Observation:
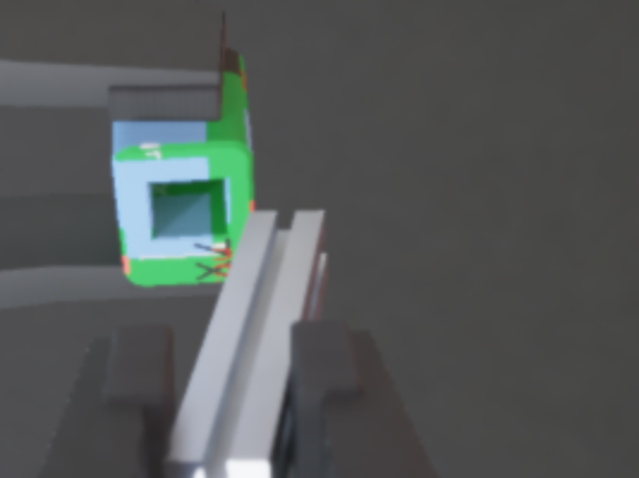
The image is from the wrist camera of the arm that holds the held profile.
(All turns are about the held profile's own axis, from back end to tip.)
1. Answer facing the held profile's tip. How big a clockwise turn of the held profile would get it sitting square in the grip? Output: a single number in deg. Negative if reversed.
-3.1

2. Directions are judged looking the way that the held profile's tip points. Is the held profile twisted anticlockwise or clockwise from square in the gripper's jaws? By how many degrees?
3.1° anticlockwise
